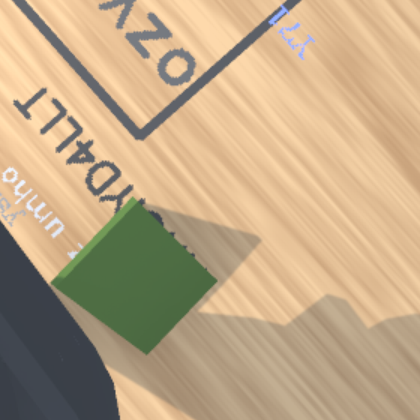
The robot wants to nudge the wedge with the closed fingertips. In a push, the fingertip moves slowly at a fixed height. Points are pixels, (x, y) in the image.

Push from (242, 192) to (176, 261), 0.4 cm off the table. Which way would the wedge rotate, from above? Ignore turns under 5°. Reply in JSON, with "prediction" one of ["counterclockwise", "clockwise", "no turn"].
{"prediction": "clockwise"}
